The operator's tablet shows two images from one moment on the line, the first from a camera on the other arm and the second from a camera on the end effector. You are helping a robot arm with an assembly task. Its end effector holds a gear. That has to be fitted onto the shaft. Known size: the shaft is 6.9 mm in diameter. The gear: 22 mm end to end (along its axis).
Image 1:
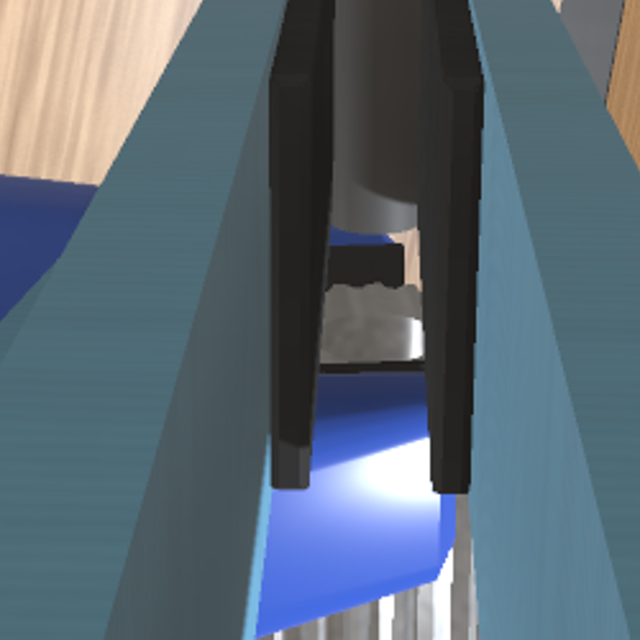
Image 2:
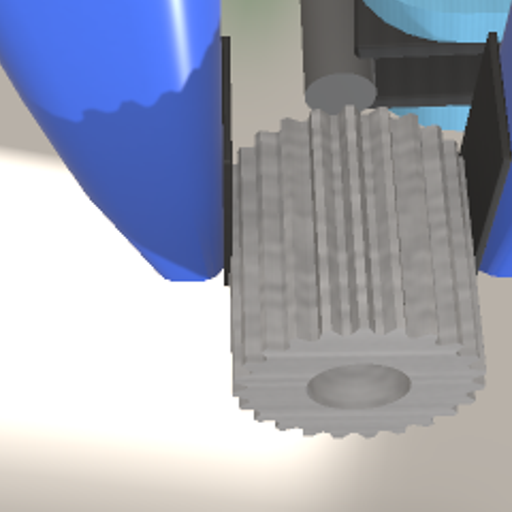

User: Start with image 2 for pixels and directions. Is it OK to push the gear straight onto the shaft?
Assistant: Yes. It's lined up and straight, so guide it straight on.
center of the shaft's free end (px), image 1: (374, 218)
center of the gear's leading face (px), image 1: (376, 337)
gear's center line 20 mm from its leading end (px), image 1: (373, 581)
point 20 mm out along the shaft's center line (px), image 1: (372, 471)
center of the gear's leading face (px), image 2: (345, 176)
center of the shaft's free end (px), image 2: (340, 95)
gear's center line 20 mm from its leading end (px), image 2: (357, 369)
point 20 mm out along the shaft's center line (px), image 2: (351, 276)
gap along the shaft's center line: 9 mm
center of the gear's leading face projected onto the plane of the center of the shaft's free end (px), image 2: (340, 97)
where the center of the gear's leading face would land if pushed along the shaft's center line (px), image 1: (377, 218)
